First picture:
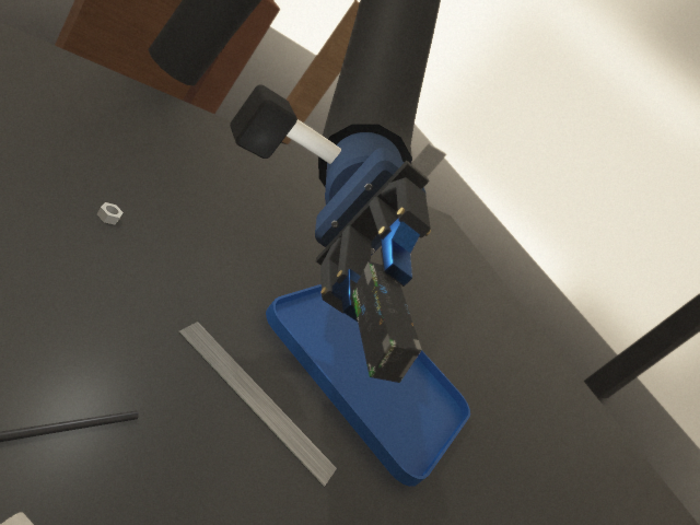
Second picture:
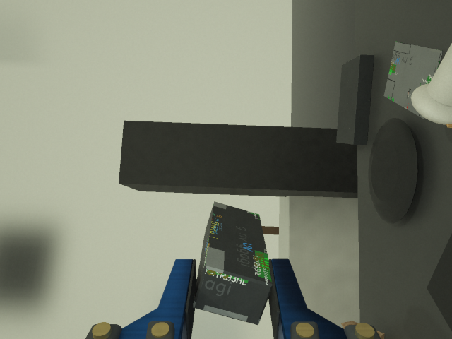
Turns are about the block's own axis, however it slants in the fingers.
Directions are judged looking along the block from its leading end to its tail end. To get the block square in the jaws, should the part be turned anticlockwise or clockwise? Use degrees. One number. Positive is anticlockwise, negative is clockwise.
-17

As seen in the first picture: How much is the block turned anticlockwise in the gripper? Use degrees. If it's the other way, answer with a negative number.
17

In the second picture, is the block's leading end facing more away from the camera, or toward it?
Away

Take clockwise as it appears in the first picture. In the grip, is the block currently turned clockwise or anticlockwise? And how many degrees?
Anticlockwise, 17°

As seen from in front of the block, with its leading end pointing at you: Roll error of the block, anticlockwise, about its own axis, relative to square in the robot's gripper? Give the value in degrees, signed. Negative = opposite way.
17
